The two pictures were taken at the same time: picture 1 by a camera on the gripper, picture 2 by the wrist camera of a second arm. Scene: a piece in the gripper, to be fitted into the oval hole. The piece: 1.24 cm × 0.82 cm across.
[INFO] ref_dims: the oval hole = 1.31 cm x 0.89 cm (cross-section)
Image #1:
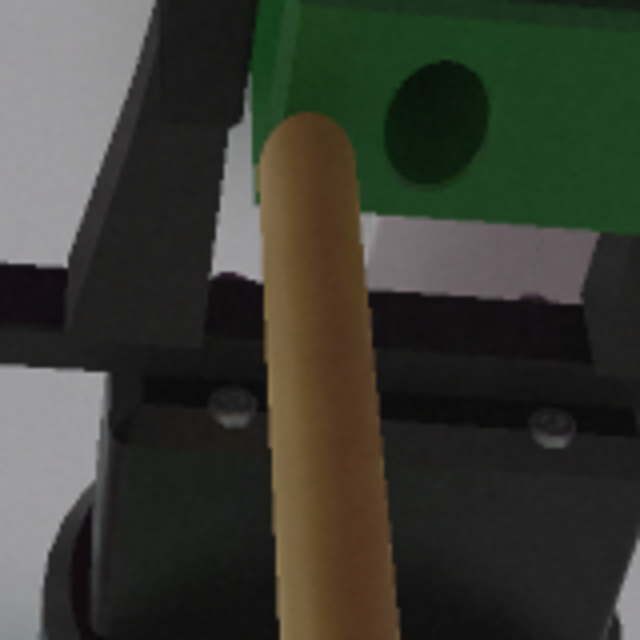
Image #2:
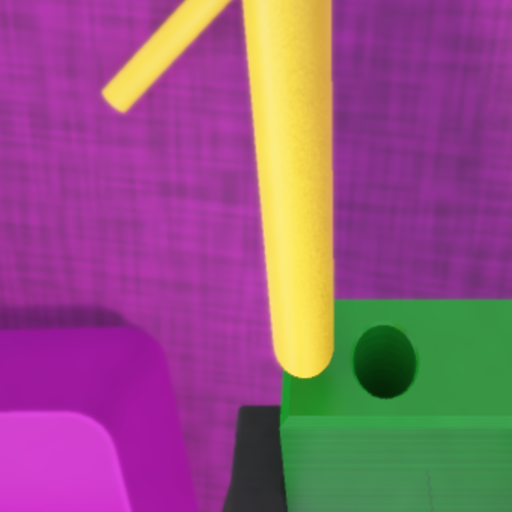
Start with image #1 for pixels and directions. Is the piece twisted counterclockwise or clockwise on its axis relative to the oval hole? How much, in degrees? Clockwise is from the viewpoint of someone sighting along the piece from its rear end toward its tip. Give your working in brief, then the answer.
Across its tip, its midline runs from (258, 173) to (355, 172)
Matched to the oval hole, that would run from (258, 169) to (354, 176)
So it's rolled about 6° counterclockwise
=> counterclockwise, 6°

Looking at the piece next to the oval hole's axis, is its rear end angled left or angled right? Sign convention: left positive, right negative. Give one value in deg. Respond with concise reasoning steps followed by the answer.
Tip at (306, 172)
50 mm back along its center line: (338, 625)
If it were straight, that would be at (334, 625)
The difference has a component of 3.7 px right
At about 14.52 px/mm, that's 3.7 / 14.52 = 0.3 mm
Its rear end leans asin(0.3 / 50) = 0° that way
=> 0

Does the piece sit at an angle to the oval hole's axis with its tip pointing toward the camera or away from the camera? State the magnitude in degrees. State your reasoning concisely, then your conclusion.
If it were straight, the piece would be seen about 38° from end-on
It's seen about 38° from end-on
Its rear end leans 38 - 38 = 0°
=> 0°
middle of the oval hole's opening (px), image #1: (436, 127)
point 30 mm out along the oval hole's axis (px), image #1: (466, 366)
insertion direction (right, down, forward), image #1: [-0.01, -0.73, 0.69]
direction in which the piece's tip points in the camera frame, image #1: [-0.01, -0.73, 0.69]
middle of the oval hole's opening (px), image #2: (384, 358)
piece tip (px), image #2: (303, 340)
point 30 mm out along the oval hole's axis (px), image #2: (393, 198)
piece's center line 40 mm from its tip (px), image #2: (291, 91)
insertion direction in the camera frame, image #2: [0.00, 0.68, 0.73]
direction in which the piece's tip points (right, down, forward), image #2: [-0.01, 0.68, 0.73]
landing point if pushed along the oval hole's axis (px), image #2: (305, 366)
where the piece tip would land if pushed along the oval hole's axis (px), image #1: (304, 131)
